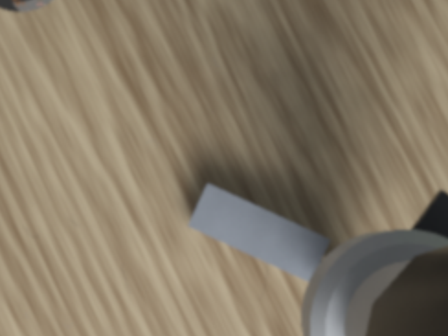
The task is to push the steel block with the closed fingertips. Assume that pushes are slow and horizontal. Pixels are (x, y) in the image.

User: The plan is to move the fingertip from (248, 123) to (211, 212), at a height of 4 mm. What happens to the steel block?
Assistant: It slides, and turns counterclockwise by about 25° (seen from above).
